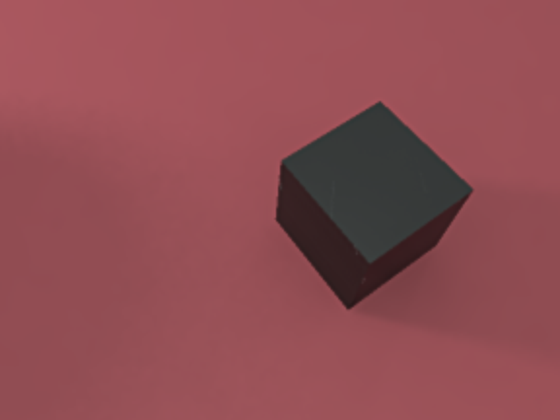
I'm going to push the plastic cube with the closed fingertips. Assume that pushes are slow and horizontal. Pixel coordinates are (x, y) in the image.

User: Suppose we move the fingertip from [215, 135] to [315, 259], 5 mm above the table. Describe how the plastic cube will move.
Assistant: It slides, and turns counterclockwise by about 35° (seen from above).
